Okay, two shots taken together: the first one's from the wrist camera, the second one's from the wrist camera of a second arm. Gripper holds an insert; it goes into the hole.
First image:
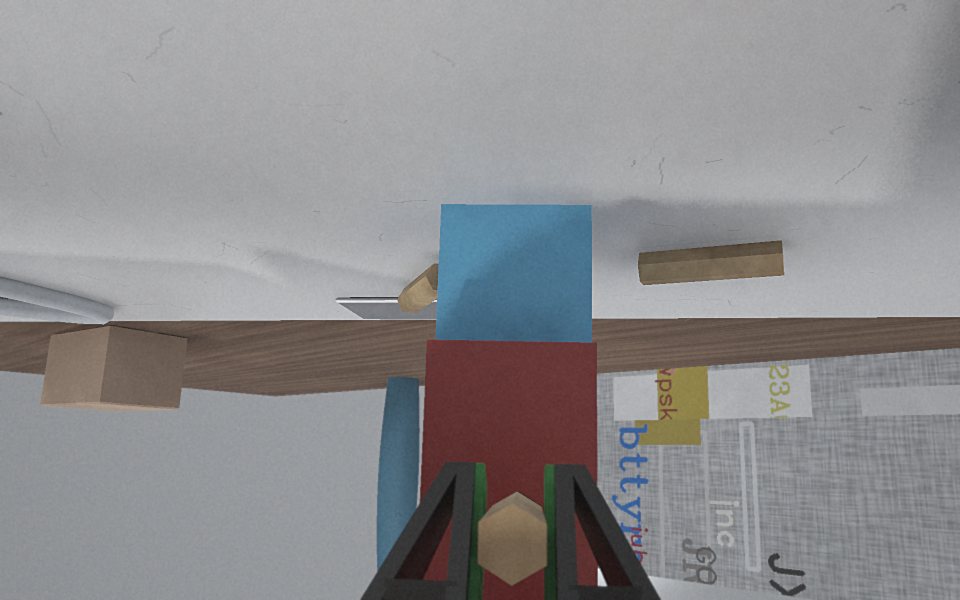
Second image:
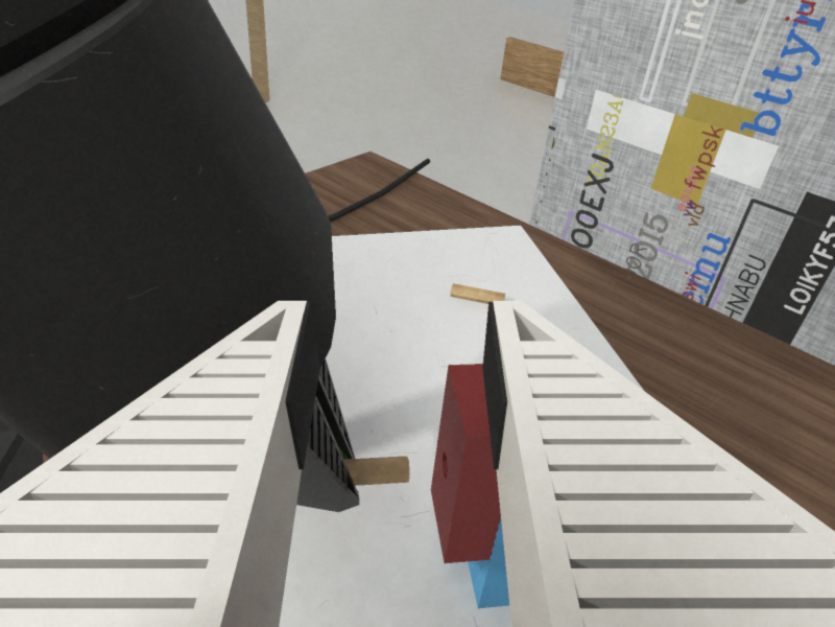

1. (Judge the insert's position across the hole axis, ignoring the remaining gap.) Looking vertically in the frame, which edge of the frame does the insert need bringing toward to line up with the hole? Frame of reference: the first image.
The bottom edge
